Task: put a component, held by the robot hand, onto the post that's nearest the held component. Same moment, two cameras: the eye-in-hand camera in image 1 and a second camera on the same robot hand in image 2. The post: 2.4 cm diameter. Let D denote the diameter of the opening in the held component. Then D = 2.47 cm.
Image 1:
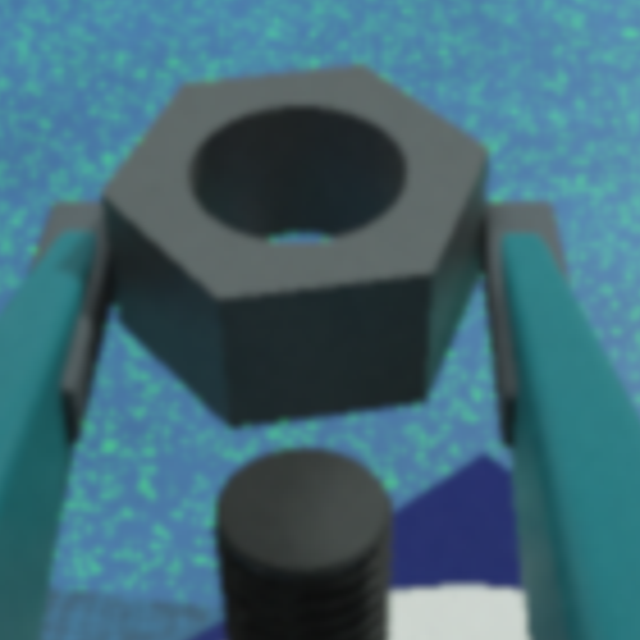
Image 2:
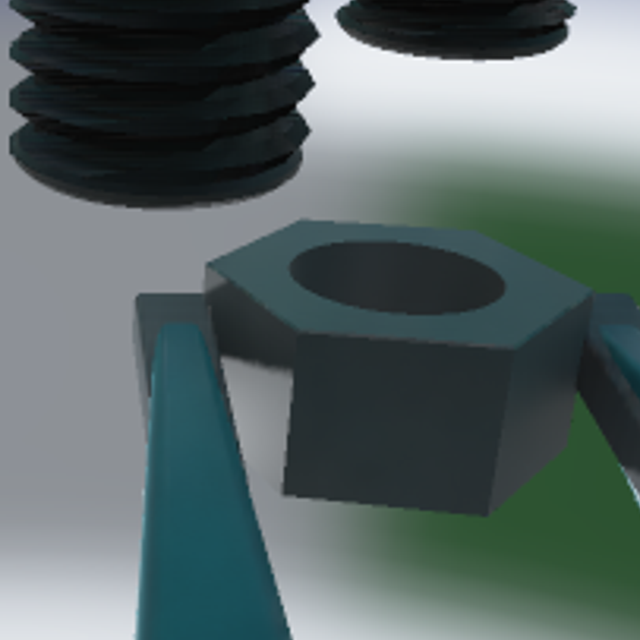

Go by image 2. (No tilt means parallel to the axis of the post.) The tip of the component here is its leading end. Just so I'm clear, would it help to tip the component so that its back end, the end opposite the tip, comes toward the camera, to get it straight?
No

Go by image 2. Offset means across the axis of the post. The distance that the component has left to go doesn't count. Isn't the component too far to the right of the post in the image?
No

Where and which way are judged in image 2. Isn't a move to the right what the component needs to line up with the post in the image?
Yes

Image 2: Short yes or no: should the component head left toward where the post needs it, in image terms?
No

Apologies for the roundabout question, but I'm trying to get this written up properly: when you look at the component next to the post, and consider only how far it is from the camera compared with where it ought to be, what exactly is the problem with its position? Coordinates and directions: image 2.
It's too far from the camera

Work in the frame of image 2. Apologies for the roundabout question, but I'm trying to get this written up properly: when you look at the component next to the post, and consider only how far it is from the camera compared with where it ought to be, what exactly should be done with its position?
Move it closer to the camera

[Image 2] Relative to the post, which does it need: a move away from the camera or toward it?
toward
